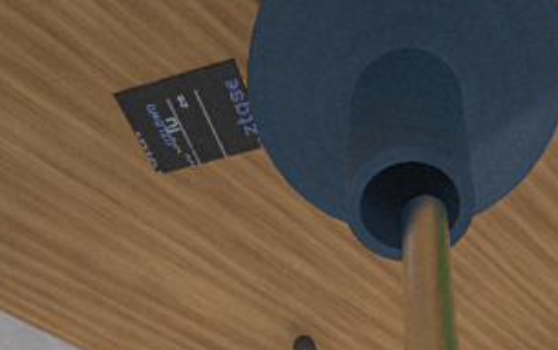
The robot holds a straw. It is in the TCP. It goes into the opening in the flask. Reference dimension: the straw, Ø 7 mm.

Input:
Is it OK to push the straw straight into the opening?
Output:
Yes. It's lined up and straight, so push it straight in.
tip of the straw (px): [424, 216]
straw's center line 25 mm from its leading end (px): [430, 332]
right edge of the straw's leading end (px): [447, 214]
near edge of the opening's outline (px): [407, 161]
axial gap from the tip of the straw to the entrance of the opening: 4.6 mm
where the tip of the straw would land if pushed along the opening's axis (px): [423, 197]
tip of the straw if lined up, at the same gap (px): [410, 226]
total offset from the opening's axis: 2.7 mm
